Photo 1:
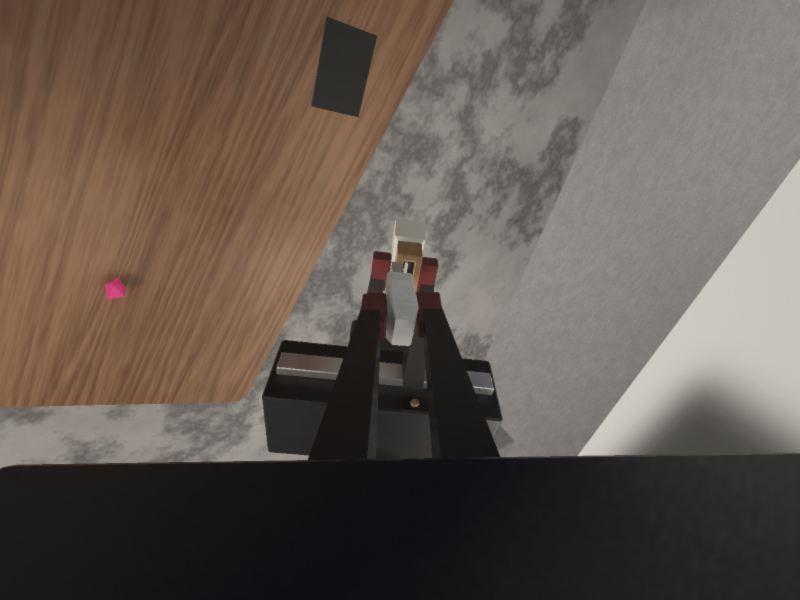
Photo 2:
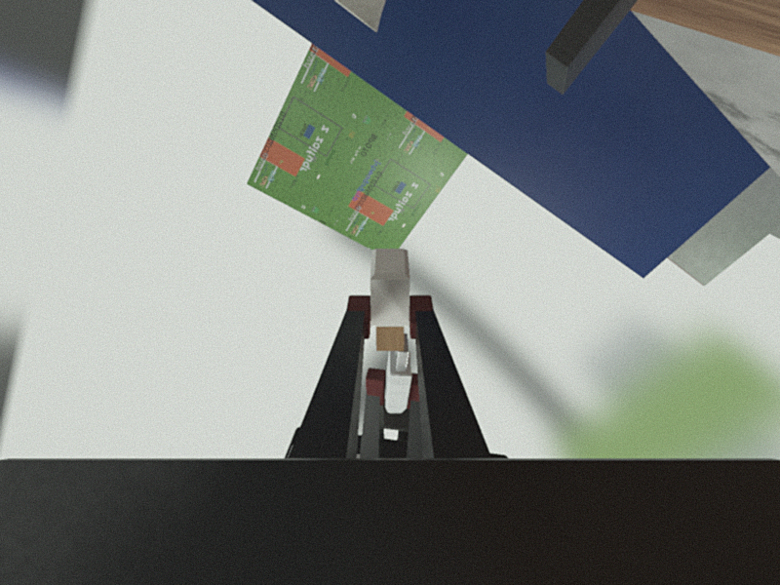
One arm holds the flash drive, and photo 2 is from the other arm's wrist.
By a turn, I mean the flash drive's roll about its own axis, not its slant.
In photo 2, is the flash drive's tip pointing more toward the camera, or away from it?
toward
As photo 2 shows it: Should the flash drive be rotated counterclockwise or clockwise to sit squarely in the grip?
clockwise
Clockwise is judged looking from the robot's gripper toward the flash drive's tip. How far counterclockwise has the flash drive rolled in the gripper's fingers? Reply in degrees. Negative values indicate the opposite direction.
-9.3
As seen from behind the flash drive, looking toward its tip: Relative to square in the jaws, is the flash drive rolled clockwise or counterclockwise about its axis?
clockwise
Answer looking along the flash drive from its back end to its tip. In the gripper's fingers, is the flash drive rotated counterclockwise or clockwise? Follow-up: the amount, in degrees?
clockwise, 9.3°
